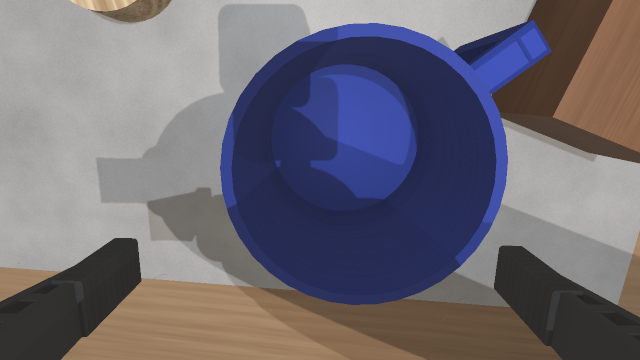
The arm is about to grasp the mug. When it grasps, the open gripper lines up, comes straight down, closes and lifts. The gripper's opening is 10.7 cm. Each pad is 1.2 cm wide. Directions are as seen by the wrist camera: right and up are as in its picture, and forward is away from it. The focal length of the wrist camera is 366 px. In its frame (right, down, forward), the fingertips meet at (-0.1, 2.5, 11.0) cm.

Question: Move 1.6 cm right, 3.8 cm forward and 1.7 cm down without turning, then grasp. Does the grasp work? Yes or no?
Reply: No

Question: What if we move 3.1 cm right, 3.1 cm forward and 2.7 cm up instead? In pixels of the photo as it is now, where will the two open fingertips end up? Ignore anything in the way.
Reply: (259, 173) and (537, 178)

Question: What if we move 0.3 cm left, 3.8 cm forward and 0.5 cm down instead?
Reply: (178, 252) and (443, 257)

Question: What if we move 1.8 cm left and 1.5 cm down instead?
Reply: (81, 309) and (436, 316)

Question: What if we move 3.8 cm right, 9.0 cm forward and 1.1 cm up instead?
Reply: (290, 204) and (485, 208)

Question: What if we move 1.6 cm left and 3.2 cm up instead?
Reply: (87, 153) and (442, 160)

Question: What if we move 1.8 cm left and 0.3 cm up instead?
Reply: (80, 251) and (435, 258)

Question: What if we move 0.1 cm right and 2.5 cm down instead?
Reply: (142, 344) and (498, 351)
